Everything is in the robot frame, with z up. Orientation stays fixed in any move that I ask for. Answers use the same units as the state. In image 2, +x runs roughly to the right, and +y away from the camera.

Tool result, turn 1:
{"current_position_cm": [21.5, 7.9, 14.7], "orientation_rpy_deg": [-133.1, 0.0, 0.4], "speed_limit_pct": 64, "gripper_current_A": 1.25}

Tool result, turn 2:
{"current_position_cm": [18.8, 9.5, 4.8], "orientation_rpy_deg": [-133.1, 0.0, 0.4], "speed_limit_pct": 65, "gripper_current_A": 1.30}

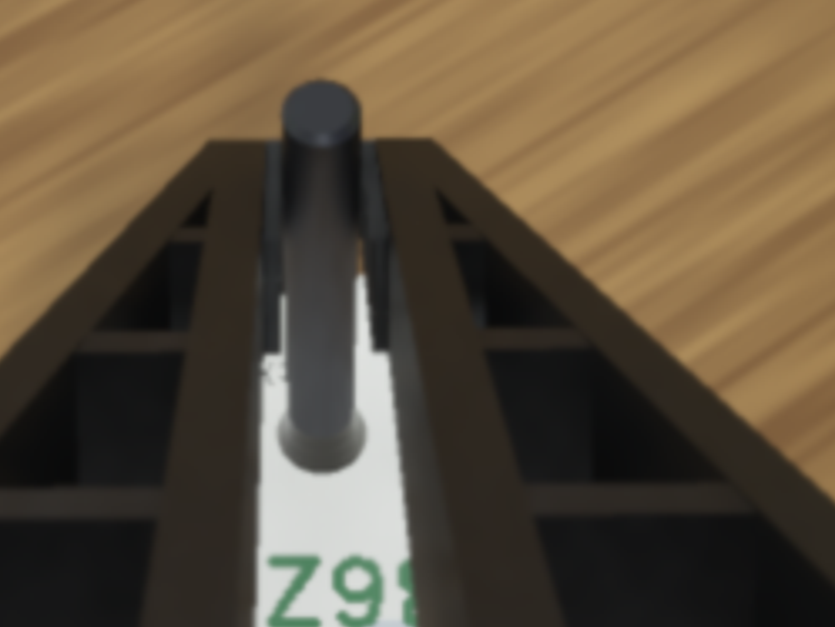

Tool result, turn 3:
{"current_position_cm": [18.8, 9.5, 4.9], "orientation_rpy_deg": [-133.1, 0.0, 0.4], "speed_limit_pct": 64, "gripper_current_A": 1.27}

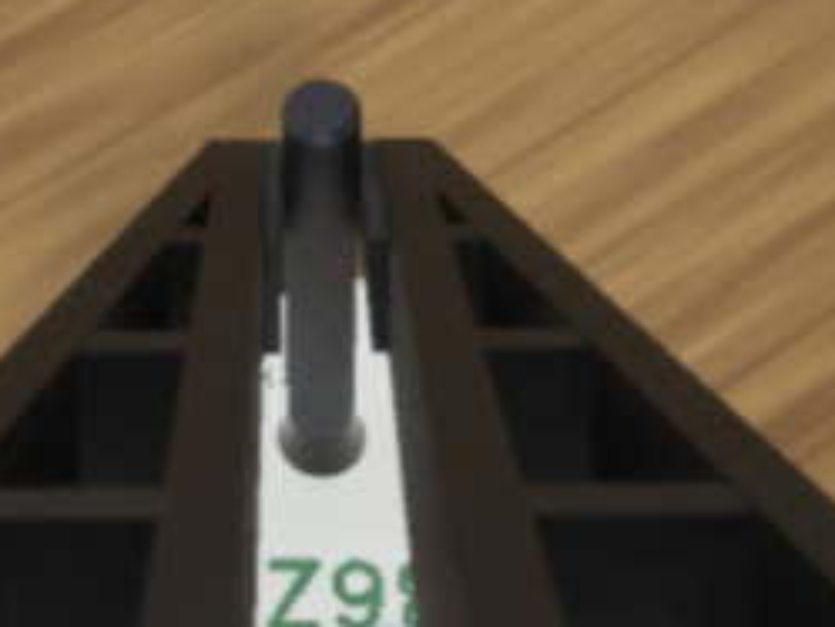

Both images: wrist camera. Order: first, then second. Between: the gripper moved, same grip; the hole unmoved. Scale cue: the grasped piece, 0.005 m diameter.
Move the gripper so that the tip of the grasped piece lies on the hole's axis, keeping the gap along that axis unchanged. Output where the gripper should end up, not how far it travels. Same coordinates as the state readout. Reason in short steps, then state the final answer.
Now at [18.8, 9.5, 4.9]
Move by [0.0, 0.1, 0.0]
x: 18.8 + 0.0 = 18.8
y: 9.5 + 0.1 = 9.6
z: 4.9 + 0.0 = 4.9
So: [18.8, 9.6, 4.9]
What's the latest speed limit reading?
64%
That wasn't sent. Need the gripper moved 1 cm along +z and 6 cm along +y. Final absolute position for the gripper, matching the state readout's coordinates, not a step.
[18.8, 15.5, 5.9]
